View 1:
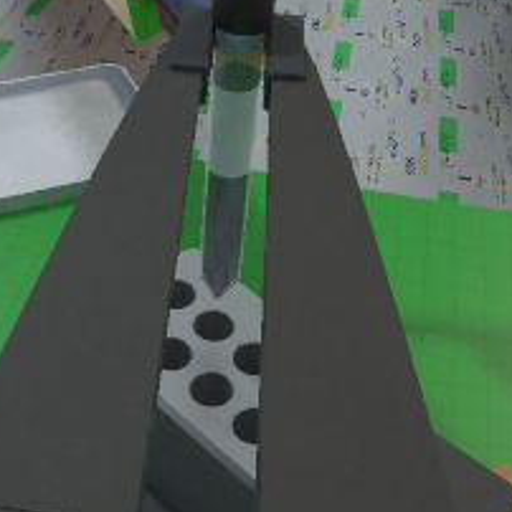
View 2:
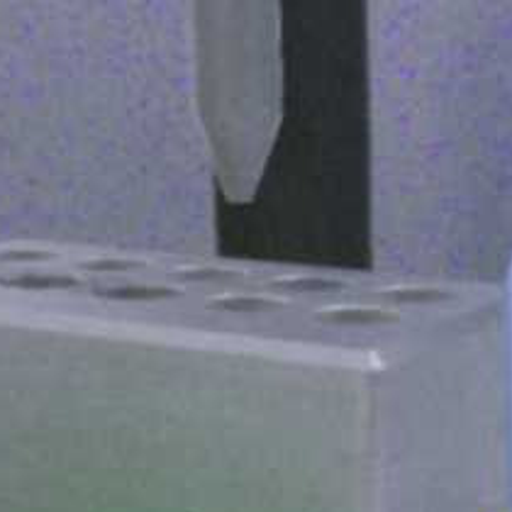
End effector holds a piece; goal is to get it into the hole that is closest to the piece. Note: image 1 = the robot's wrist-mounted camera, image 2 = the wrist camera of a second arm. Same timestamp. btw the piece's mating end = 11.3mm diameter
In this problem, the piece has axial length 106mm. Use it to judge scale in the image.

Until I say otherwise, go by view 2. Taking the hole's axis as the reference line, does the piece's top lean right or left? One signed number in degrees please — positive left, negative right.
1

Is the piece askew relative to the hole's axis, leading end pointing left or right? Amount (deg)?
right, 1°

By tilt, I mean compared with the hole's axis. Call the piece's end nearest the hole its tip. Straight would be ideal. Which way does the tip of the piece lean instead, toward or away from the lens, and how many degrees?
Toward the lens, 4°

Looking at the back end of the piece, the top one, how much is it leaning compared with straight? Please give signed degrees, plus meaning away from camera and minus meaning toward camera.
+4°
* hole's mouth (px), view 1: (213, 325)
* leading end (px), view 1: (217, 295)
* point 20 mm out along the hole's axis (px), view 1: (217, 279)
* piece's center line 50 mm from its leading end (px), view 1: (228, 168)
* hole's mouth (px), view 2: (243, 302)
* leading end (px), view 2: (239, 201)
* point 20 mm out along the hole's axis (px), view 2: (240, 139)
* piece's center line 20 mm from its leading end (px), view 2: (233, 29)
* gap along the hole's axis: 12.6 mm
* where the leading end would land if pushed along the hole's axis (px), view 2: (241, 303)
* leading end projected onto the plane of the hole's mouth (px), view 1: (215, 323)

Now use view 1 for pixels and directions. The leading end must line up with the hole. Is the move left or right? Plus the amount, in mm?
left, 0.4 mm
